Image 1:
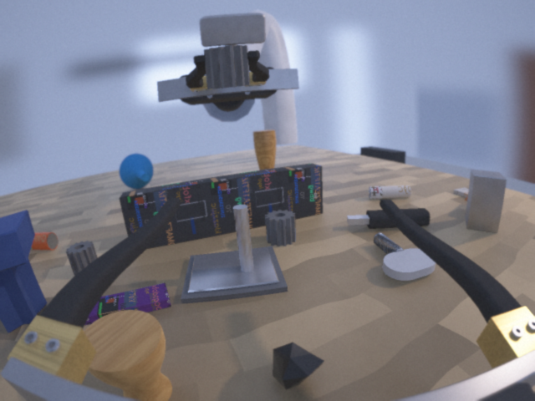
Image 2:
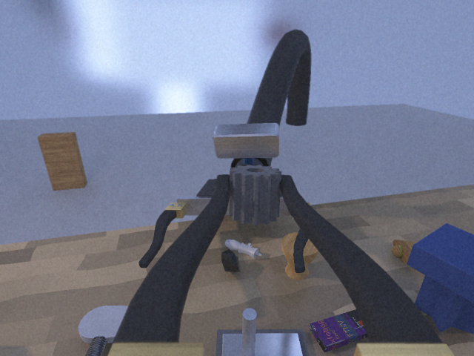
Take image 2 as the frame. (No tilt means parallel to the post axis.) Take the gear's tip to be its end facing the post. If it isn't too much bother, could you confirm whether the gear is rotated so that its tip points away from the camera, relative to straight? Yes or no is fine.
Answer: No

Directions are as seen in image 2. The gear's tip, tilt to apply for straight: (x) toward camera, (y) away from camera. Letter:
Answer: y

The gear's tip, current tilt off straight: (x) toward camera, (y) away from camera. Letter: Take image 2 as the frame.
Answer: x

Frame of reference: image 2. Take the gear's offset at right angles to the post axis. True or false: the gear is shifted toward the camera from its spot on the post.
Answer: True
